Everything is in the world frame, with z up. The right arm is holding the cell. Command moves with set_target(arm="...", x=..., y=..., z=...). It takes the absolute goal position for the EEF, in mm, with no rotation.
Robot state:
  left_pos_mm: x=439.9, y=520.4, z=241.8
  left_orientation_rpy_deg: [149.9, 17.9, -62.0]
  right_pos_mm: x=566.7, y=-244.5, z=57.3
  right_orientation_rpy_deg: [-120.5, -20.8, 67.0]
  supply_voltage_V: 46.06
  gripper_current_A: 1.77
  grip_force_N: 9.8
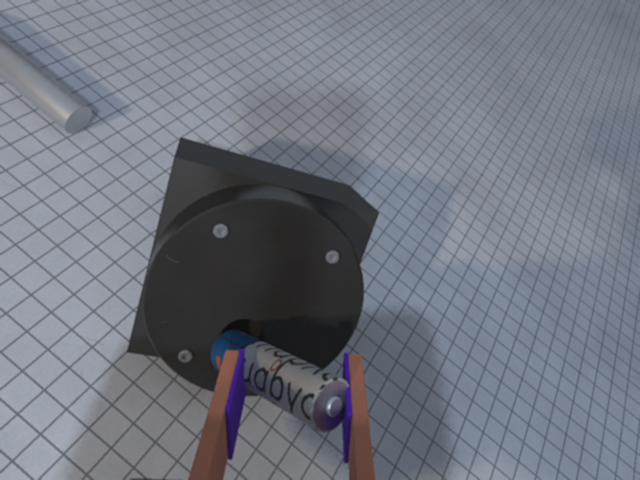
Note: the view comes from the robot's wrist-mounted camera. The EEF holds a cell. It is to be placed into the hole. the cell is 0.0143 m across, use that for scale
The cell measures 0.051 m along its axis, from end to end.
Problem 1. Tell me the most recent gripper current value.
1.77 A
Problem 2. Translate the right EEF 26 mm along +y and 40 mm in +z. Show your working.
Now at x=566.7, y=-244.5, z=57.3
Move by x=0.0, y=26.0, z=40.0
x: 566.7 + 0.0 = 566.7
y: -244.5 + 26.0 = -218.5
z: 57.3 + 40.0 = 97.3
Answer: set_target(arm="right", x=566.7, y=-218.5, z=97.3)
